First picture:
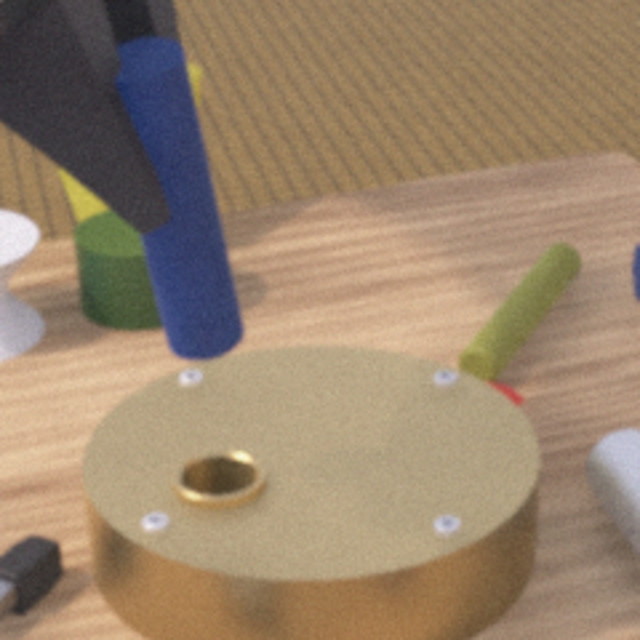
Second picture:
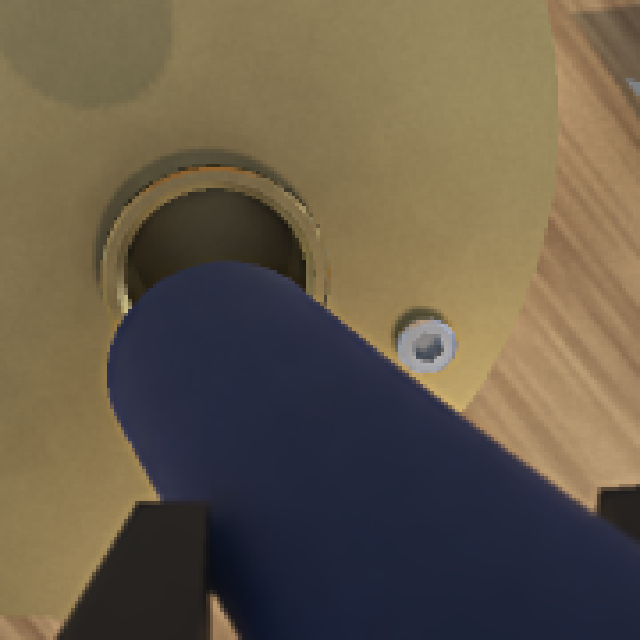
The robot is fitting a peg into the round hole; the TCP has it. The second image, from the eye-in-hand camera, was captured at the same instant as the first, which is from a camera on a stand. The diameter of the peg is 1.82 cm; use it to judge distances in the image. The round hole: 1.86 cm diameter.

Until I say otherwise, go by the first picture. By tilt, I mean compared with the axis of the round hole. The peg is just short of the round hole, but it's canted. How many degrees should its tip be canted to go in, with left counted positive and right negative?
+8°

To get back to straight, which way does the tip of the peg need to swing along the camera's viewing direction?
Toward the camera

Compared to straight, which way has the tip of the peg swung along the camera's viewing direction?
Away from the camera

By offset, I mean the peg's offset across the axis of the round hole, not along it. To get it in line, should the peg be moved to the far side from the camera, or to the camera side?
To the camera side, 0.8 mm.

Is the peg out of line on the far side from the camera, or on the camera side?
On the far side from the camera, 0.8 mm.

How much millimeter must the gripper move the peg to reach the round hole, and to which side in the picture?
1.2 mm to the right

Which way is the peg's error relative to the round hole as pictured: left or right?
Left

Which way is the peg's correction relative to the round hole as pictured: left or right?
Right
